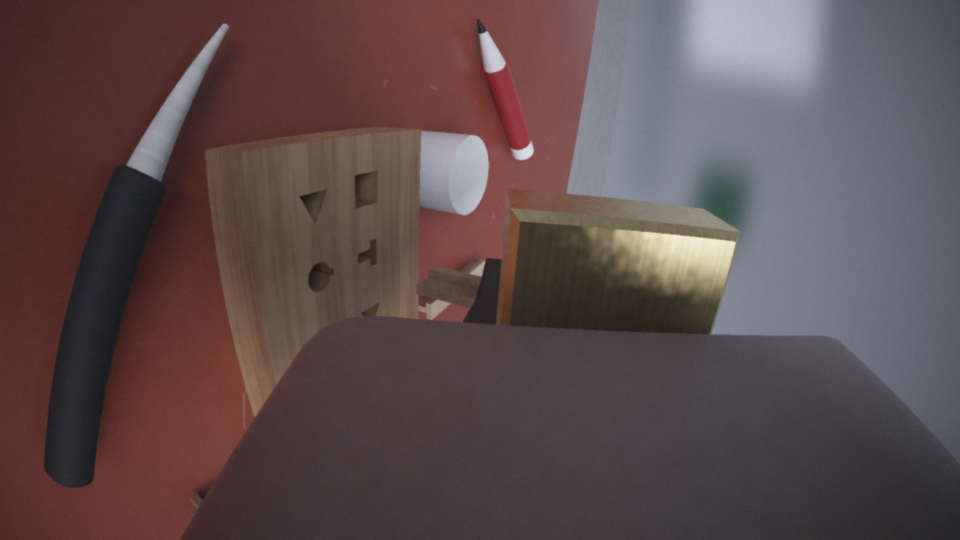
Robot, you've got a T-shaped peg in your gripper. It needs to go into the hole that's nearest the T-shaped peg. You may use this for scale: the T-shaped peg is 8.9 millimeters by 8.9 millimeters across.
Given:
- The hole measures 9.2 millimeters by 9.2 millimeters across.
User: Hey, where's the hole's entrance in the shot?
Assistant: (368,255)
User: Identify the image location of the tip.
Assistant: (425,284)
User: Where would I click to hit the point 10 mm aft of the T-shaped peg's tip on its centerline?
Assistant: (454,291)
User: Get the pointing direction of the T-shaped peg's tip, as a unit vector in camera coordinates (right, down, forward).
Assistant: [-0.88, -0.19, 0.43]
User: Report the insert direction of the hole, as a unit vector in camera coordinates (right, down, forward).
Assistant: [-0.88, -0.23, 0.42]
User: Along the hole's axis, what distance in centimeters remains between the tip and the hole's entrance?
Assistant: 2.4 cm
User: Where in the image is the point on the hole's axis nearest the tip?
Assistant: (428,272)
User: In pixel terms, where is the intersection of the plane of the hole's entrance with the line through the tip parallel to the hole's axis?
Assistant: (365,266)
